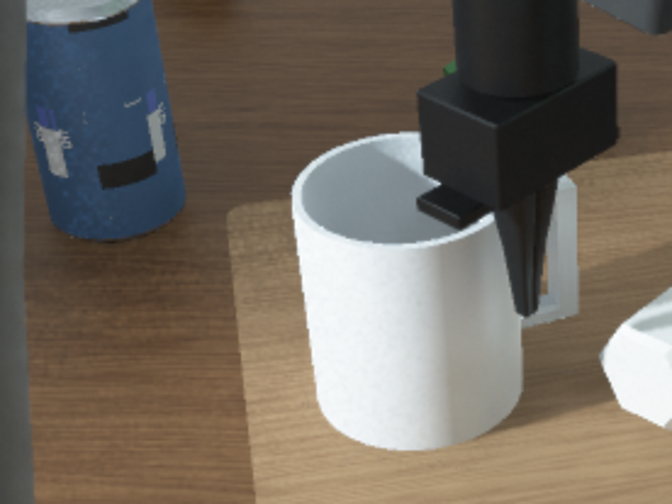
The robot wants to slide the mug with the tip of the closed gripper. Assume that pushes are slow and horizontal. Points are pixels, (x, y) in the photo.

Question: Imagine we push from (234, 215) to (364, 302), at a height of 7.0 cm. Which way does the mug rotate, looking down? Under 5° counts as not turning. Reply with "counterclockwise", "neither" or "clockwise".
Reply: counterclockwise

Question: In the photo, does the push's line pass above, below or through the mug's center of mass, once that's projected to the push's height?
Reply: Below it
